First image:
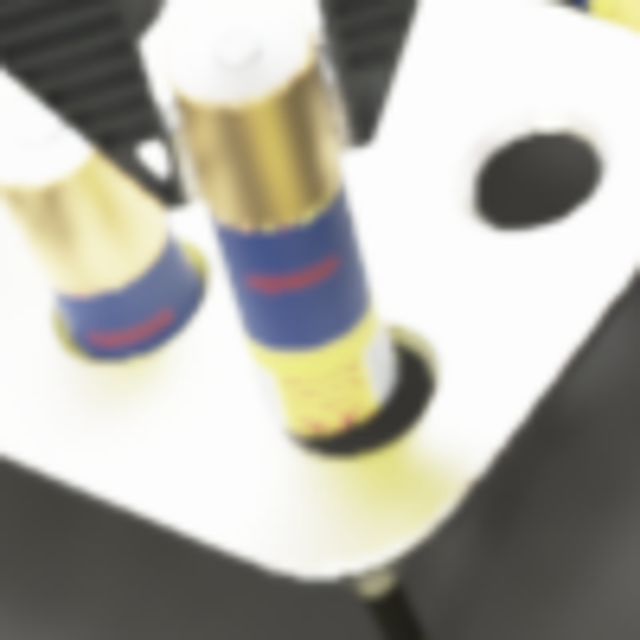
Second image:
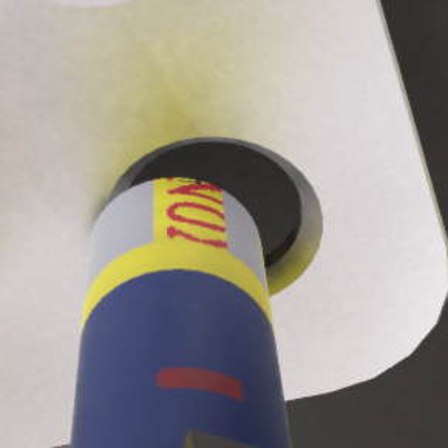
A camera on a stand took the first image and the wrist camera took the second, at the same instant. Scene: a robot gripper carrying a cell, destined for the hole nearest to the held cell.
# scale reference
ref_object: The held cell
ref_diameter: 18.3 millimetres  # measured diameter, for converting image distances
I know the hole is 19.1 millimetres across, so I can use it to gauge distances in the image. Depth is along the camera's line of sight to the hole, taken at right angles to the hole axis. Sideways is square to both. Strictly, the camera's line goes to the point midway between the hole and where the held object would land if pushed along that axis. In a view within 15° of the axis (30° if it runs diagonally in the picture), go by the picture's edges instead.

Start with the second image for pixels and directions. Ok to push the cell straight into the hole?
No. Tilt the cell's back end 2° left and 7° farther from the camera, pivoting on its leading end. Shift the cell 4.0 mm right and 2.4 mm closer to the camera. Then push it straight in.
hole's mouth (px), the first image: (360, 389)
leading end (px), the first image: (326, 379)
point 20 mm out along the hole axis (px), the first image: (317, 301)
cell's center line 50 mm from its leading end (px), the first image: (259, 130)
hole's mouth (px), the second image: (212, 226)
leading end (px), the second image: (174, 250)
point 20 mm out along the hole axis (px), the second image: (214, 370)
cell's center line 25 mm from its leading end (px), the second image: (179, 418)
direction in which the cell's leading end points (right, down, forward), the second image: [0.03, -0.35, 0.94]
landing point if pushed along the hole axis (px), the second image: (175, 243)
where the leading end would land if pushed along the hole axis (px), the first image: (328, 384)
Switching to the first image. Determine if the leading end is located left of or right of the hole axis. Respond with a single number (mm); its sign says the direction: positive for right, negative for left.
-3.4
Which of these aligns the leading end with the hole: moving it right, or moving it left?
right
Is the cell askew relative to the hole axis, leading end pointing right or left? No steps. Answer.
left
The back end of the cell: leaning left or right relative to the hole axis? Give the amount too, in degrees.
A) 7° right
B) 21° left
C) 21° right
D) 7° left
A
